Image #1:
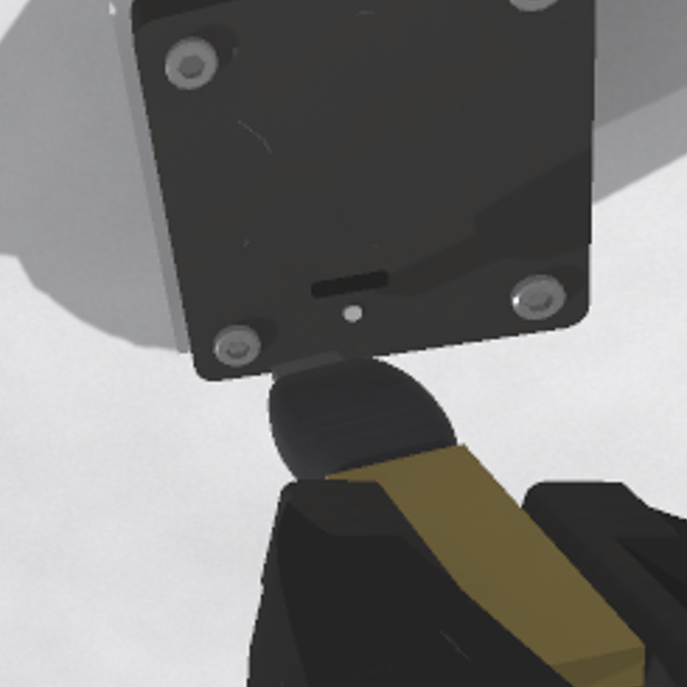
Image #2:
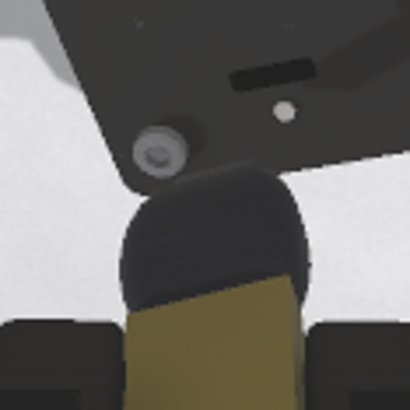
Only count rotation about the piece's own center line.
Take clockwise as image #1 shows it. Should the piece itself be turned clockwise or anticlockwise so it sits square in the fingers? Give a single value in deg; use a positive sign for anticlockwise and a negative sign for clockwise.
-16.5
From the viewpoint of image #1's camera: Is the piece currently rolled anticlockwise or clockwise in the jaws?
Anticlockwise
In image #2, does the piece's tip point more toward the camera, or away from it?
Away
